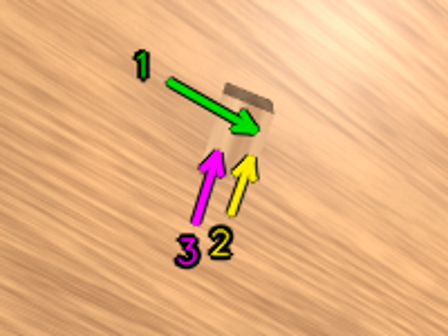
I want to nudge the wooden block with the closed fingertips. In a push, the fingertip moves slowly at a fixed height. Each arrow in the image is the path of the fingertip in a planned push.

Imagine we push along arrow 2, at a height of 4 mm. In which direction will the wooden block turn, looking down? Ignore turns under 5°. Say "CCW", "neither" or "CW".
CCW

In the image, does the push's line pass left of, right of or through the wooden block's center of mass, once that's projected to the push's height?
Right of it

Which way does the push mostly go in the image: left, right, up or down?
up
